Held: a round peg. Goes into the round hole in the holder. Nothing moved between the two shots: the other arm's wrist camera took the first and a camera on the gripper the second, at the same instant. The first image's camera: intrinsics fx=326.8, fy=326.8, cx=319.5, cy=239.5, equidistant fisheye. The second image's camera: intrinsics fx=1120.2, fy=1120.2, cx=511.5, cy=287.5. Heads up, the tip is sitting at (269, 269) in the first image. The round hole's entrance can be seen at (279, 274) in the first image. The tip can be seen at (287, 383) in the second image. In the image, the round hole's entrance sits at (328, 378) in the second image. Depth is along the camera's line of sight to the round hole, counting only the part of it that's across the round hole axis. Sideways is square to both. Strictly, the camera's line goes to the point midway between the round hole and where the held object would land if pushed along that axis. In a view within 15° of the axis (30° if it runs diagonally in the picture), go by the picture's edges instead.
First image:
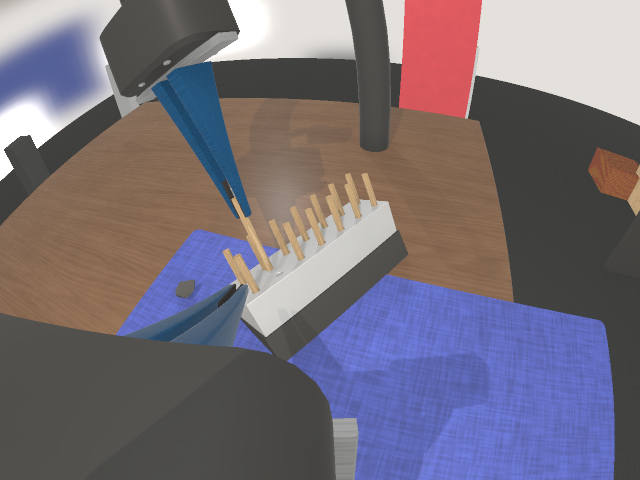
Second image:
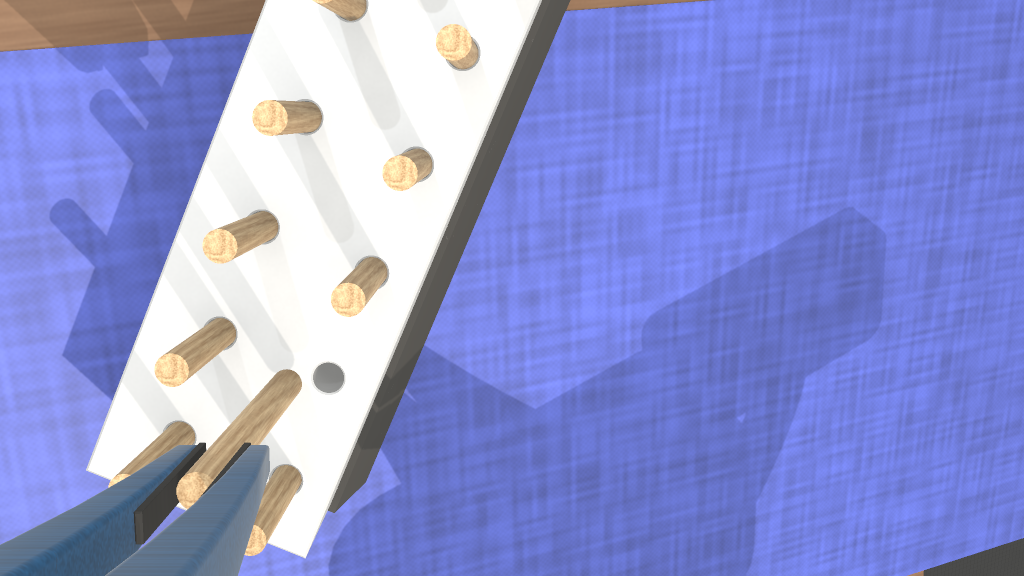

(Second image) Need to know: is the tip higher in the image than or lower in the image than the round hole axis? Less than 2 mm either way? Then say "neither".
neither
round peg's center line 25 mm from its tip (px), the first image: (256, 243)
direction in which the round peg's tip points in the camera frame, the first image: [0.35, 0.85, 0.41]
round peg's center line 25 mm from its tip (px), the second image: (259, 417)
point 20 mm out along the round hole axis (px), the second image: (311, 403)
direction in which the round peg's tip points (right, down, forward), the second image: [0.00, -0.15, 0.99]
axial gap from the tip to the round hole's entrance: 0.005 m
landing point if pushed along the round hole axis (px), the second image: (291, 378)
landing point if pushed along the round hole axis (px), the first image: (272, 274)
